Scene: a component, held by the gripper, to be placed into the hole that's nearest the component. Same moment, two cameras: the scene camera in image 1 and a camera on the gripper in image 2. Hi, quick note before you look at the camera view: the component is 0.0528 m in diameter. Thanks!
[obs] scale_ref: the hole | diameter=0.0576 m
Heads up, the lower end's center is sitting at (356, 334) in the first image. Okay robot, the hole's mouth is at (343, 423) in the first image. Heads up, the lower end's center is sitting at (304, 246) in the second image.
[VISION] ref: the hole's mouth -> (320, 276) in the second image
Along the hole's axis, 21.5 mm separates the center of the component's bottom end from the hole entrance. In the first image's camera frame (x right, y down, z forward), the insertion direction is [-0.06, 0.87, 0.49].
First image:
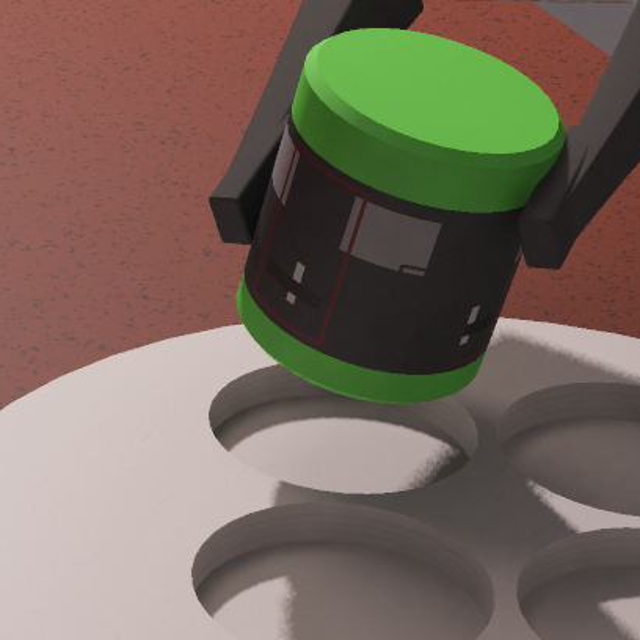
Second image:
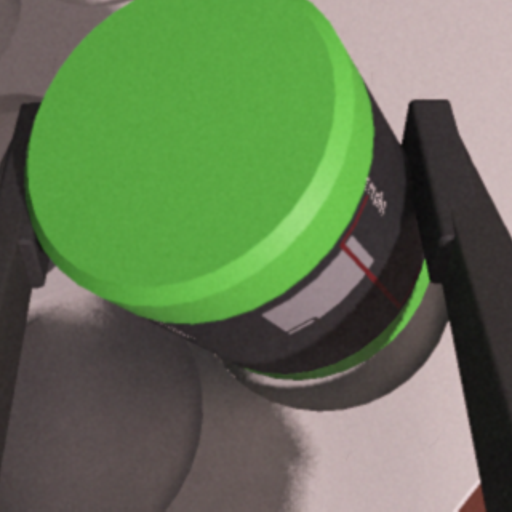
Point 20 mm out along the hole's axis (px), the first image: (351, 340)
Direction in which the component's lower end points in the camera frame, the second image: [0.39, 0.43, 0.82]
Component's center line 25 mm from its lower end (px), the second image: (258, 202)
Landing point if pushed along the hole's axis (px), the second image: (317, 278)
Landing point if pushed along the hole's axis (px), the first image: (347, 423)
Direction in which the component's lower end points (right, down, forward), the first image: [-0.23, 0.80, 0.56]

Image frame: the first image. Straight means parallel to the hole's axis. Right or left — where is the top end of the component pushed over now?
It is pushed over to the right.

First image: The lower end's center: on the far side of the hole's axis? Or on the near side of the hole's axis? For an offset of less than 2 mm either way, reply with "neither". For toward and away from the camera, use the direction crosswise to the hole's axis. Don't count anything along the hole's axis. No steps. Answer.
neither
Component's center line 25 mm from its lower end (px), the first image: (390, 233)

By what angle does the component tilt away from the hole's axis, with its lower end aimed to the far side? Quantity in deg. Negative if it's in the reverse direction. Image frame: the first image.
5

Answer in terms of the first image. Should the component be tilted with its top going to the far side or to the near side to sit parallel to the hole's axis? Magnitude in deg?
5° to the far side
